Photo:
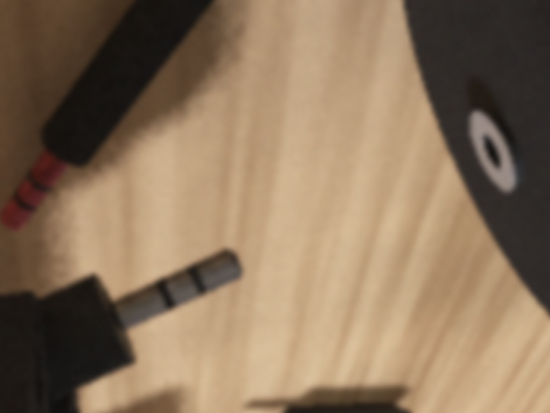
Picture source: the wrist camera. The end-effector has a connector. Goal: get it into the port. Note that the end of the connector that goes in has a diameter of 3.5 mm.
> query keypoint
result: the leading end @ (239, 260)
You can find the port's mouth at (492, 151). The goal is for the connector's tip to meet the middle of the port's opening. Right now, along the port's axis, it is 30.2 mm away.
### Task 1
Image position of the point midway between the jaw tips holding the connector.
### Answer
(35, 327)
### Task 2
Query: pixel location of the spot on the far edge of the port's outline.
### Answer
(486, 154)
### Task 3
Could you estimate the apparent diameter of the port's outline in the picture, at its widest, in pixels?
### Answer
39
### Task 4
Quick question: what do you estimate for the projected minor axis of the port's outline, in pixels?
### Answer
13
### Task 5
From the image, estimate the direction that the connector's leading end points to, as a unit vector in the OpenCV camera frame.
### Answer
[0.91, -0.42, -0.04]
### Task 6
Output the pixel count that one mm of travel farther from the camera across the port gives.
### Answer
3.0
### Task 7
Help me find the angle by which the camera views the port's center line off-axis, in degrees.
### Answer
71
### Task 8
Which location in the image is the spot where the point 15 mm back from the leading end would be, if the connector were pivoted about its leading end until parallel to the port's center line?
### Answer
(105, 320)
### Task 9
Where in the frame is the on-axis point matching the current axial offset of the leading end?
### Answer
(239, 265)
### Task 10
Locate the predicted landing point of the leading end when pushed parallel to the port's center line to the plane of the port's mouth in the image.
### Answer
(494, 145)
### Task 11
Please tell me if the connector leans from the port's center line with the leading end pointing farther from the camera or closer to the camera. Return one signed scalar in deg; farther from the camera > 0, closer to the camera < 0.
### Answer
-4
